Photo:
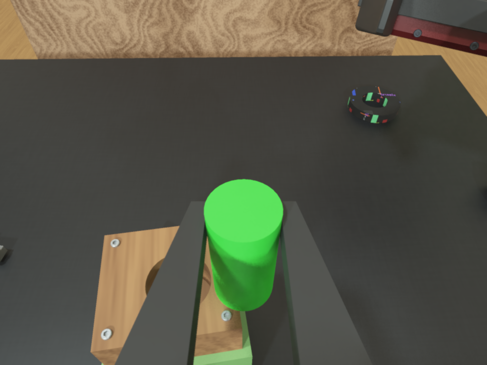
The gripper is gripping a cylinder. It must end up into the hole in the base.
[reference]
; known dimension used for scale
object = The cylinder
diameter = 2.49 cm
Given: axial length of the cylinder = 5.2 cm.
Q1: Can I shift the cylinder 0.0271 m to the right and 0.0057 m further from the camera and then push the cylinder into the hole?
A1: Not yet. That move goes the wrong way. Move the cylinder 0.0271 m to the left and 0.0057 m further from the camera. Then slide it straight in.
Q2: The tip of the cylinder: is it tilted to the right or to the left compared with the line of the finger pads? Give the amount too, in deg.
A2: 0°
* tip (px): [243, 282]
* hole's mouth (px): [178, 281]
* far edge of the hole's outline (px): [175, 253]
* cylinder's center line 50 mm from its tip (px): [243, 211]
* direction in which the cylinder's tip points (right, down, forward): [0.00, 0.66, 0.75]
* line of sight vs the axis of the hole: 28°
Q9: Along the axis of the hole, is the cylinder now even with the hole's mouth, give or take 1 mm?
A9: yes
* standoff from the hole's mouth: 0.0001 m
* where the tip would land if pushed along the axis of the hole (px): [243, 282]
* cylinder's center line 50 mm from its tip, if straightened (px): [243, 211]
